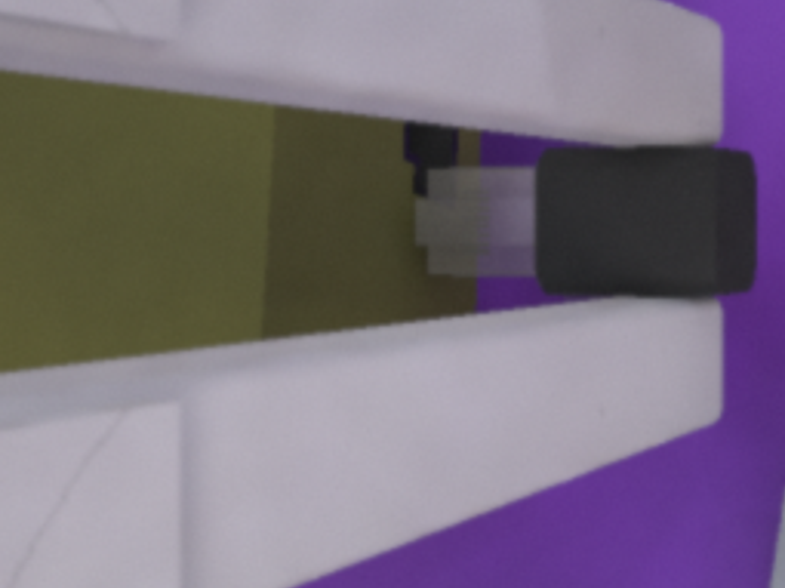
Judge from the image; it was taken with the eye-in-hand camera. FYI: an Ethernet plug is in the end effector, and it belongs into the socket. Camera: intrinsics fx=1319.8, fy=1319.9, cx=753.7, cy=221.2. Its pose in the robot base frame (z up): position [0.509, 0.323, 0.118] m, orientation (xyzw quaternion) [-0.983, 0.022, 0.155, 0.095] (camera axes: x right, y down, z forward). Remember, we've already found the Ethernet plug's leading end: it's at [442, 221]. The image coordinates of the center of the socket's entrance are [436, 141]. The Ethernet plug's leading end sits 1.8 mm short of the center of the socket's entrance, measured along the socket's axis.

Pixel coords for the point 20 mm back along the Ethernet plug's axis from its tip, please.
[603, 221]
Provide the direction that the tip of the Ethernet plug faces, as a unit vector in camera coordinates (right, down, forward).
[-0.94, 0.00, 0.34]
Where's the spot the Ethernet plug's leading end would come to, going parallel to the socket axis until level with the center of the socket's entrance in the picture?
[428, 222]
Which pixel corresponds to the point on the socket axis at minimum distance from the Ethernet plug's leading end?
[450, 139]
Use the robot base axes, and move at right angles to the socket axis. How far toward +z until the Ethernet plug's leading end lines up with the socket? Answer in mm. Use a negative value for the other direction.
-1
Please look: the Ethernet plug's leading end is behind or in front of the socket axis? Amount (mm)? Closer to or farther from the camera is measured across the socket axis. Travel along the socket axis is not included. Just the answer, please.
in front, 4 mm
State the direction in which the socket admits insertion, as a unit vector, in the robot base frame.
[-1.00, 0.00, 0.00]
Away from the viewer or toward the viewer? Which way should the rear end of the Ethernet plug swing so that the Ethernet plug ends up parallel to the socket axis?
away
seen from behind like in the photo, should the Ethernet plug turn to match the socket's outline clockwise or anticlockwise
clockwise
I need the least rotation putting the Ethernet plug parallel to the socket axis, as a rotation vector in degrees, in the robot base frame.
[0, 1, 4]
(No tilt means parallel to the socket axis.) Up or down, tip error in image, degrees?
Up 4°
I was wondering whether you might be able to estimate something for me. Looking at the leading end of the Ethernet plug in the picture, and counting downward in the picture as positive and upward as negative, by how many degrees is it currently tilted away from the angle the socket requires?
-4°
